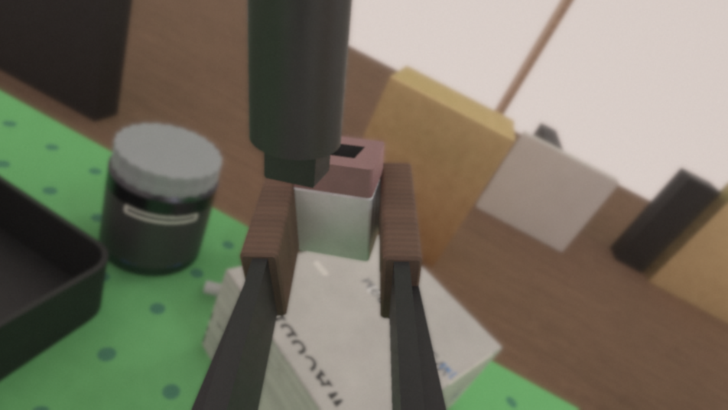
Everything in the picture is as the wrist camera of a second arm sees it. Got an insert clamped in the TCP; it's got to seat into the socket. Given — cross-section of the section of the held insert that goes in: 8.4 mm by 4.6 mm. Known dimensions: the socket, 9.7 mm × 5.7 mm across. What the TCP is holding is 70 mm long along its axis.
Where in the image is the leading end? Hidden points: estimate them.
(294, 174)
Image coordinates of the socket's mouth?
(339, 149)
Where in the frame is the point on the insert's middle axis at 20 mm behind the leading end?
(299, 18)
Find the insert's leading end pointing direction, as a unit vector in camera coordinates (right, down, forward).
[-0.11, 0.80, 0.59]
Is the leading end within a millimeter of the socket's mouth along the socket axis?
no
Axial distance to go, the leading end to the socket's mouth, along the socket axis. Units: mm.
12.1 mm
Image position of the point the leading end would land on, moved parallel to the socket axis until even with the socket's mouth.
(299, 244)
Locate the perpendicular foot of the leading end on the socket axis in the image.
(339, 93)
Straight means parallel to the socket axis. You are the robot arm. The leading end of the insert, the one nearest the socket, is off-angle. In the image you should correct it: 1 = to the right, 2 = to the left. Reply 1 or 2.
1
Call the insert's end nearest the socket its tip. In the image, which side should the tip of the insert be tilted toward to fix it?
Right
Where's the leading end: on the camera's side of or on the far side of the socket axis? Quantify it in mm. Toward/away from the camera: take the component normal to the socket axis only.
camera's side, 30.6 mm
